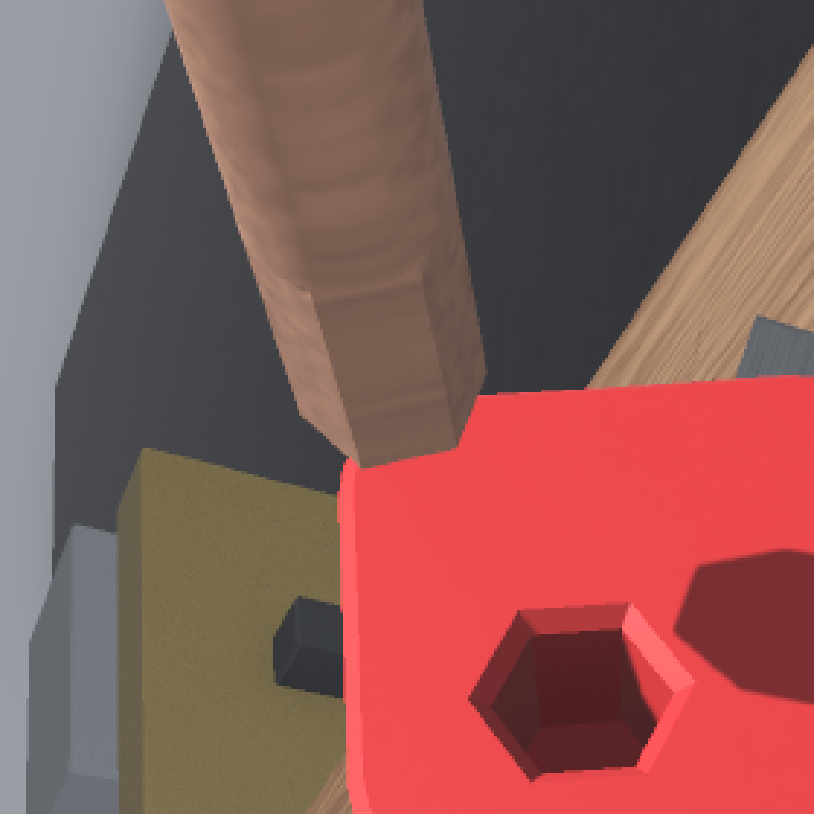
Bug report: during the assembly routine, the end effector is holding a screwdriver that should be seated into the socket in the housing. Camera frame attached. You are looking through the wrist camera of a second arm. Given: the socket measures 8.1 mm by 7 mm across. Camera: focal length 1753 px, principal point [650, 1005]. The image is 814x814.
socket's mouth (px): [581, 690]
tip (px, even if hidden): [395, 400]
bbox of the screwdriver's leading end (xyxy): [318, 339, 472, 464]
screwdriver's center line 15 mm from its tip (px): [315, 80]
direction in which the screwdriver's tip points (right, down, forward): [0.03, 0.35, 0.94]
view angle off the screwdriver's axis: 41 deg
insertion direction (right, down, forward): [-0.01, 0.35, 0.94]
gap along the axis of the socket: 10.3 mm
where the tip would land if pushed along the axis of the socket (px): [424, 554]
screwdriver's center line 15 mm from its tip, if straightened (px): [334, 79]
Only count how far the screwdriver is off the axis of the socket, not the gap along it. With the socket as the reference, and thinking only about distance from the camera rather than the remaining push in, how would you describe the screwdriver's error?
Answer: Further from the camera than the target
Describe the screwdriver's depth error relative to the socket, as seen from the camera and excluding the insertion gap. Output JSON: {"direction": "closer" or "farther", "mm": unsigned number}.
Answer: {"direction": "farther", "mm": 7.9}
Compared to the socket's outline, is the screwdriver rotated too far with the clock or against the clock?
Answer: against
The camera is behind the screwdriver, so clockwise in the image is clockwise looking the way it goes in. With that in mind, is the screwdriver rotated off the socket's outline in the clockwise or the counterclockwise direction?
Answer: It's rotated off in the counterclockwise direction.
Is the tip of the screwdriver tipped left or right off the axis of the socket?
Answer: right
